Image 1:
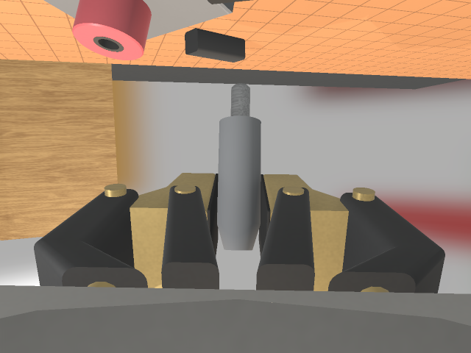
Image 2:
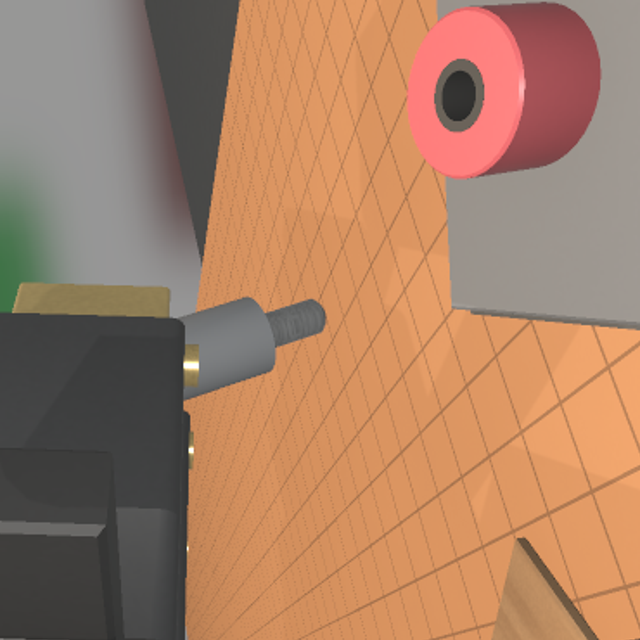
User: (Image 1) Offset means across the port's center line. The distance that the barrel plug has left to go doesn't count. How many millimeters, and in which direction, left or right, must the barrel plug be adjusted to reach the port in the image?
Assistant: 38.5 mm, left
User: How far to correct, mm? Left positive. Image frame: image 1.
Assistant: 38.5 mm
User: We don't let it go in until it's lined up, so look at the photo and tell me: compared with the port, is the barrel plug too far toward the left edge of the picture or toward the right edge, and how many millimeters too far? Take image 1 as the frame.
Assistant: Toward the right edge, 38.5 mm
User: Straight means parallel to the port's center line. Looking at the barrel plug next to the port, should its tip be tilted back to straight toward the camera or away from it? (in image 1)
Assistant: Its tip should be tilted back toward the camera.
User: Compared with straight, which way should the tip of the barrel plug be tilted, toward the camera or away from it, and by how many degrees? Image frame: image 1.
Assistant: Toward the camera, 2°
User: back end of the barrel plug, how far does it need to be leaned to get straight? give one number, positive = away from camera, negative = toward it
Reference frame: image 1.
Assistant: +2°
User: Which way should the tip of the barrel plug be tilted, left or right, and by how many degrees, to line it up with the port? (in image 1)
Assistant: Right, 8 degrees
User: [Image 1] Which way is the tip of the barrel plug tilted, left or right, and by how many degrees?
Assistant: Left, 8 degrees
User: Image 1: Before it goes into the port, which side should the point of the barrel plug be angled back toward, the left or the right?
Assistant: It should be angled back toward the right.
